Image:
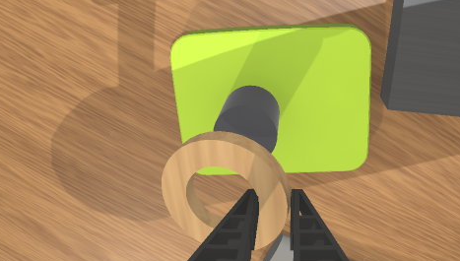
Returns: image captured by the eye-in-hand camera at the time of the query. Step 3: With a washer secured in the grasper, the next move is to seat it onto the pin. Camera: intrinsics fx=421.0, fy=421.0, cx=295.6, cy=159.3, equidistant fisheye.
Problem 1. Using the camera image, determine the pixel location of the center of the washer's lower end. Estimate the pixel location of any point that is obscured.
[228, 190]
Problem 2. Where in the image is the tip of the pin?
[244, 136]
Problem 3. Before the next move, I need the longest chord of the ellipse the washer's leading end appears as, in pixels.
128
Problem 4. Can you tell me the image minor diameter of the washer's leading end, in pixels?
101
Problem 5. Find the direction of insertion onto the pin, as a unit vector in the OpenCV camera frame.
[0.00, -0.45, 0.89]
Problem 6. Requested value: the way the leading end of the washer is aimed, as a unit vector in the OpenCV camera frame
[0.18, -0.46, 0.87]
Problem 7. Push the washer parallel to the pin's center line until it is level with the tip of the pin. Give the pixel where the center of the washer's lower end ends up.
[236, 157]
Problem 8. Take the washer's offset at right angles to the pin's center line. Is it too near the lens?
No
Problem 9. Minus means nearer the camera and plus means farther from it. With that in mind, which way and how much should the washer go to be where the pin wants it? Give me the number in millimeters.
-10 mm
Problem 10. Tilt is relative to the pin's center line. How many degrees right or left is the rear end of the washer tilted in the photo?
10° left.
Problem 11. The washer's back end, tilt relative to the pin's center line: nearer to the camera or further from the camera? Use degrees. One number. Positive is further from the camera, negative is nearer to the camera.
4
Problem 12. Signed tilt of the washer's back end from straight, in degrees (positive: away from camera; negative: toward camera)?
+4°
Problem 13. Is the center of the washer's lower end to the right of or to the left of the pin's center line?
Left
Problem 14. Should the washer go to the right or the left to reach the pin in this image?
The right
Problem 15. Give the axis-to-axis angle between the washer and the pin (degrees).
10
